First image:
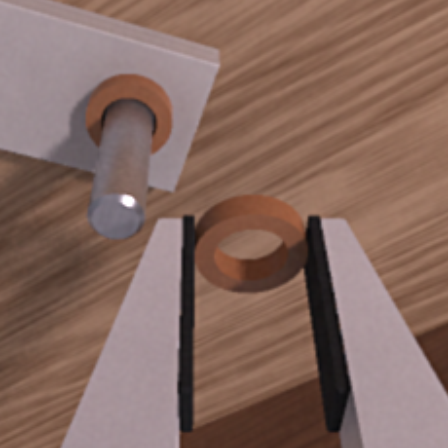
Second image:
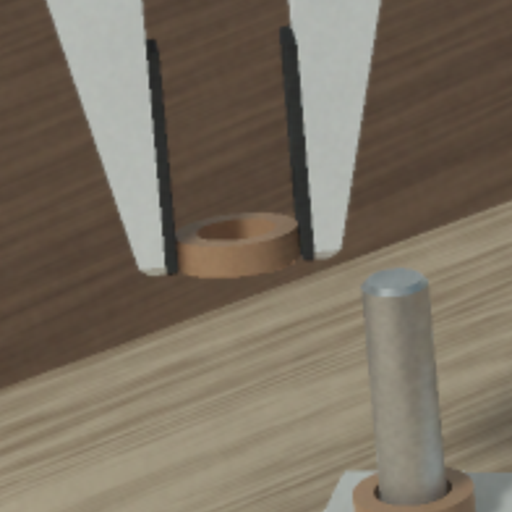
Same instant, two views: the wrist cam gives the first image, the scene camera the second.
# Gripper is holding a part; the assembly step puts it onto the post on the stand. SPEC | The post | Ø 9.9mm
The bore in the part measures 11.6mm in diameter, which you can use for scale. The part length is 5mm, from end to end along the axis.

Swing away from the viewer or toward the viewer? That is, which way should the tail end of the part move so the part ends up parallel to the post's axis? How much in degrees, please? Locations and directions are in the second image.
toward, 5°

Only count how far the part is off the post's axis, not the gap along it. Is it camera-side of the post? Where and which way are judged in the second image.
Yes.

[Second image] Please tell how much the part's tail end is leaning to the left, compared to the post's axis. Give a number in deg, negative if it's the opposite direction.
1
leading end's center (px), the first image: [249, 234]
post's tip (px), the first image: [115, 220]
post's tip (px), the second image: [394, 278]
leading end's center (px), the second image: [239, 261]
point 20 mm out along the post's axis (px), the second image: [382, 147]
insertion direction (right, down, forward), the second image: [0.09, 0.97, 0.22]
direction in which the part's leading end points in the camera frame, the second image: [0.10, 0.99, 0.13]
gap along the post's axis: 0.57 cm
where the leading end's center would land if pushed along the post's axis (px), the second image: [242, 299]
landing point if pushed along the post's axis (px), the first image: [247, 213]
